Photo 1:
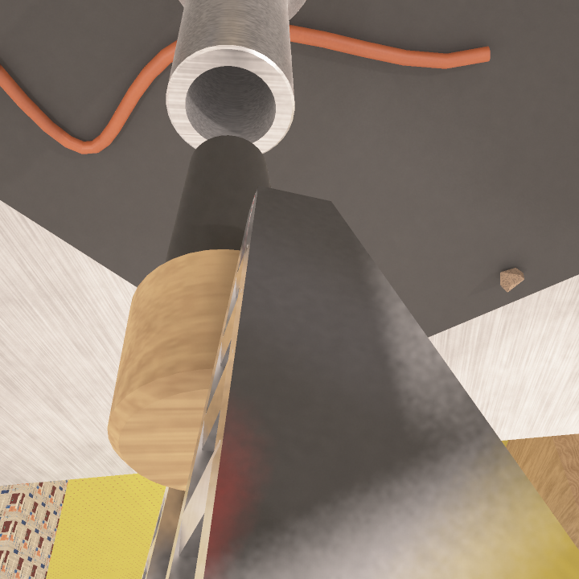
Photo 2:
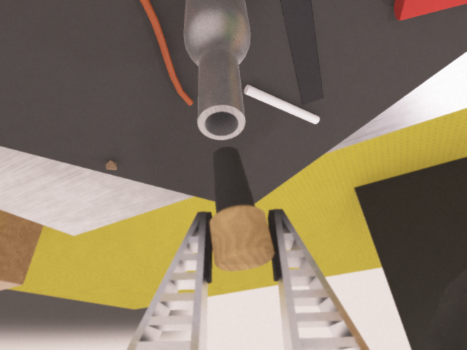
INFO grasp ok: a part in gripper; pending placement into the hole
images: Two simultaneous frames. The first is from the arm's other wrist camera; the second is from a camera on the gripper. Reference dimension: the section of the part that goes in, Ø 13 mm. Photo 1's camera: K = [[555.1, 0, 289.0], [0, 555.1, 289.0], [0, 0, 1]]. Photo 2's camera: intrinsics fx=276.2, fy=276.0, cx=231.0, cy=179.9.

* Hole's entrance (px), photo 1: (230, 108)
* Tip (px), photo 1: (228, 170)
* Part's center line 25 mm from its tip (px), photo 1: (225, 305)
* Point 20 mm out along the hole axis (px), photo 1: (225, 193)
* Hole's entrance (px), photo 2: (221, 124)
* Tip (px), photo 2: (225, 155)
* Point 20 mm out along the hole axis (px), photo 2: (223, 163)
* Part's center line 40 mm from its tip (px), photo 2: (244, 259)
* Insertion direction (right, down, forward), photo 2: [-0.06, -0.83, 0.55]
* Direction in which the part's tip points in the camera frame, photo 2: [-0.15, -0.83, 0.54]
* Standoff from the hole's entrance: 16.4 mm
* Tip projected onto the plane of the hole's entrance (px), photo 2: (224, 124)
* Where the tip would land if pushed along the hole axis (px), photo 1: (232, 103)
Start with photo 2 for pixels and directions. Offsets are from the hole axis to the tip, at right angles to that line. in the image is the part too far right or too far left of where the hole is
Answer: too far right
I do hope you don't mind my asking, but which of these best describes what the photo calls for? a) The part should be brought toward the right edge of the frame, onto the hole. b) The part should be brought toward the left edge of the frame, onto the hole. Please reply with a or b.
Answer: b
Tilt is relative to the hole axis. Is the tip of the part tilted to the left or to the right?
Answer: The tip is tilted to the left.
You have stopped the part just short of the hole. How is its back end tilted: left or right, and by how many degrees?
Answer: Right, 5.5°
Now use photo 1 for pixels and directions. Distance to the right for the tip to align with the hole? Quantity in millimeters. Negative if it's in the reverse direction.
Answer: -0.2
